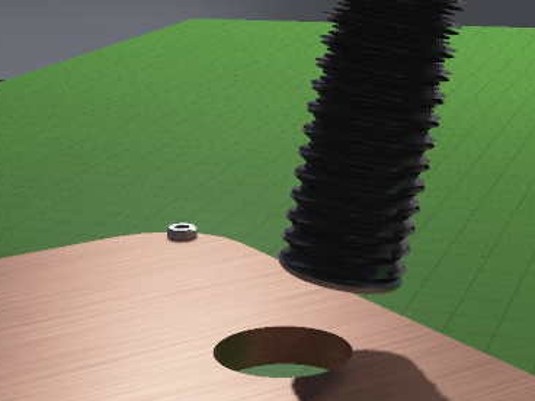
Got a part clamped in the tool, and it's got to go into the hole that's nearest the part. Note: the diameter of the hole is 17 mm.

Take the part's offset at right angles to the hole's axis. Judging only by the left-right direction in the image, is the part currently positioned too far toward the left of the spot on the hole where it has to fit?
No
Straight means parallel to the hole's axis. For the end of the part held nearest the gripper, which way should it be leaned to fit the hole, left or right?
left
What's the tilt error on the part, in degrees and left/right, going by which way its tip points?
11° left
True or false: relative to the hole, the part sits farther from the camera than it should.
True
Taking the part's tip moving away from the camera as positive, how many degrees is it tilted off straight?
-2°
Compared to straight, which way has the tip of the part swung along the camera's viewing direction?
Toward the camera
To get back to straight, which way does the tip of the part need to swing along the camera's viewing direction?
Away from the camera
